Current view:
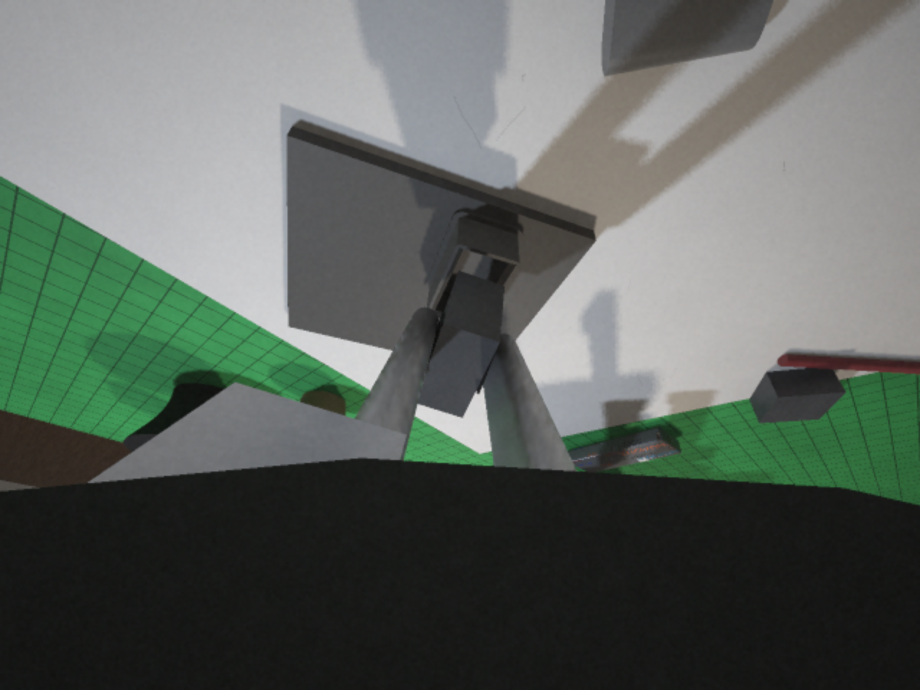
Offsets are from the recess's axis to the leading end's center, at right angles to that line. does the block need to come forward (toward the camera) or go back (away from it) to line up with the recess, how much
back, 2 mm

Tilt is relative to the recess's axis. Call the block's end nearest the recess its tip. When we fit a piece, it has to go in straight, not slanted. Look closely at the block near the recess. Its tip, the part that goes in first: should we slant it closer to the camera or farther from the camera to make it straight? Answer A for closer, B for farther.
A

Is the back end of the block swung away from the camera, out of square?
No

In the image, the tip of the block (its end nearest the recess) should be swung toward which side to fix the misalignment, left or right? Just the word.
left

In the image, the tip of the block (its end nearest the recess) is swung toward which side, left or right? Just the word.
right

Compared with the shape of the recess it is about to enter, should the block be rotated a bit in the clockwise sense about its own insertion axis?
Yes
